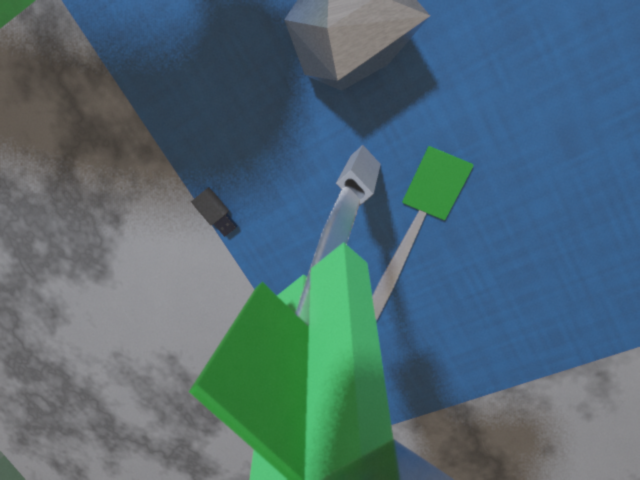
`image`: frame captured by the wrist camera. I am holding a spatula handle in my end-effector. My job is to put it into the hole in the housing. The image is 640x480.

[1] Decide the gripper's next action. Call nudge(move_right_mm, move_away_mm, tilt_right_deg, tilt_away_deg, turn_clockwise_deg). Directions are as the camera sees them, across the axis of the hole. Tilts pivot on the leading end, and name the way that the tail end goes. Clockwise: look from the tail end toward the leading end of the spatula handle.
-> nudge(0.3, -0.5, 0, 0, 0)
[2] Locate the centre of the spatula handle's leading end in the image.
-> (351, 194)
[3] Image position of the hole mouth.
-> (354, 188)
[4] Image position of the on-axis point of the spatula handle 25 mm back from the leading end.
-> (345, 210)
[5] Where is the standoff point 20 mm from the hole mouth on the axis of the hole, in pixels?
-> (349, 200)
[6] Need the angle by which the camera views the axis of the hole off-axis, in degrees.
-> 17
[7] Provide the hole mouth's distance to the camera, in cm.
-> 23.4 cm
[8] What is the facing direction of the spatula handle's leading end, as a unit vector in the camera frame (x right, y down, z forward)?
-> [0.17, -0.36, 0.92]
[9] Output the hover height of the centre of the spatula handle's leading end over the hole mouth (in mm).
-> 8.6
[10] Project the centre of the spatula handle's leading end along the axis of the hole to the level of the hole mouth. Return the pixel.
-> (353, 189)
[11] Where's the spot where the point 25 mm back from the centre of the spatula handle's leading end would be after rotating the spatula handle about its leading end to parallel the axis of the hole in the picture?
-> (345, 210)
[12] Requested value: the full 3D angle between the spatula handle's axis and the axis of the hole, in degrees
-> 0
